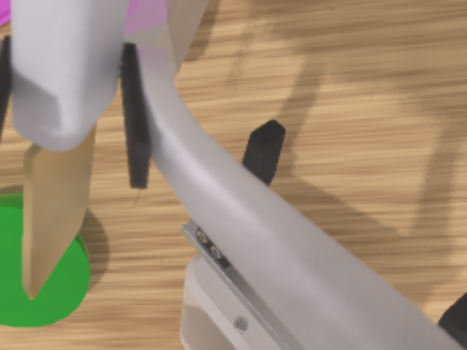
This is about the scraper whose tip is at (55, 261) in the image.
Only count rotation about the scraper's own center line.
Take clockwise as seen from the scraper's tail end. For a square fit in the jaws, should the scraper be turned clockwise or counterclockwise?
counterclockwise

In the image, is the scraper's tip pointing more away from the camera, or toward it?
away

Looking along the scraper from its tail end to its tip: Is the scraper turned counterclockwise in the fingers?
no
